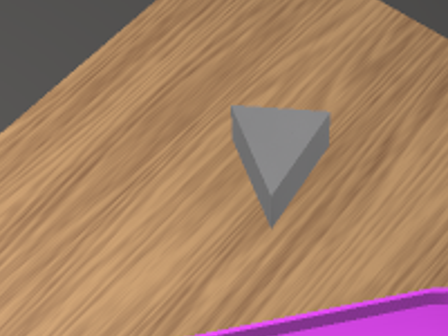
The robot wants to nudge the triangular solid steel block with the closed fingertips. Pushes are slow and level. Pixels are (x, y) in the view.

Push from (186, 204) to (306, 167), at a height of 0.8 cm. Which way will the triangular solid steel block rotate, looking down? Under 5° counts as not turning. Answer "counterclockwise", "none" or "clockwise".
counterclockwise
